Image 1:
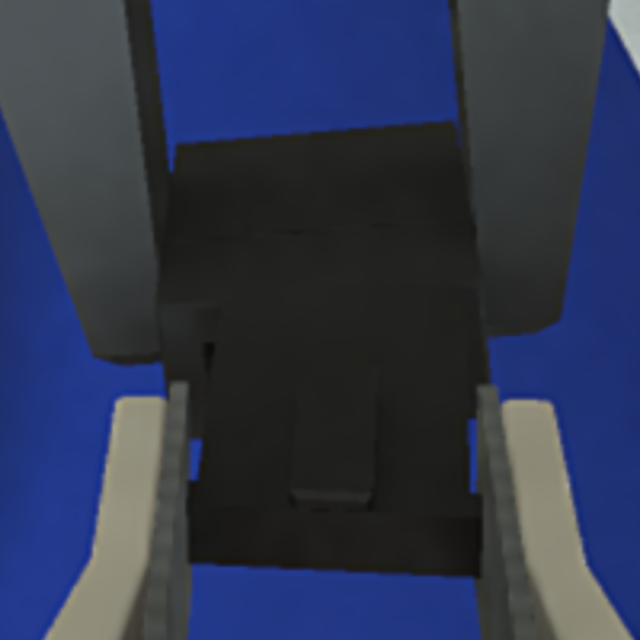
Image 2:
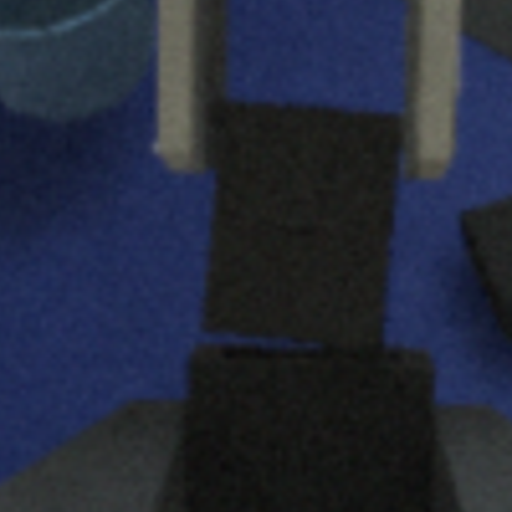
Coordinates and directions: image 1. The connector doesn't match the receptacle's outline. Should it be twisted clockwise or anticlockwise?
anticlockwise
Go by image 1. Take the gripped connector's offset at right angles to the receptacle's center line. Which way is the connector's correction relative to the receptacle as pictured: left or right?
Left
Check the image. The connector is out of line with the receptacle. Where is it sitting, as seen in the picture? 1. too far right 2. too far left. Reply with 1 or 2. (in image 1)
1
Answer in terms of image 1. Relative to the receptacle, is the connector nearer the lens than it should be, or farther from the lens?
Nearer
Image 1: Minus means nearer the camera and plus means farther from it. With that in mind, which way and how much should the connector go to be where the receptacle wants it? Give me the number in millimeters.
+5.7 mm
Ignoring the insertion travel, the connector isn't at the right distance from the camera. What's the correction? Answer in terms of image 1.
Move it farther from the camera.
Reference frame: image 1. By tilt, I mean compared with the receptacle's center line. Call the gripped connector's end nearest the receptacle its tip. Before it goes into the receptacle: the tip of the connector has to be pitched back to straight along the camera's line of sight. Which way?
Away from the lens
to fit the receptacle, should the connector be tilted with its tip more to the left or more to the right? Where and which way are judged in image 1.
left
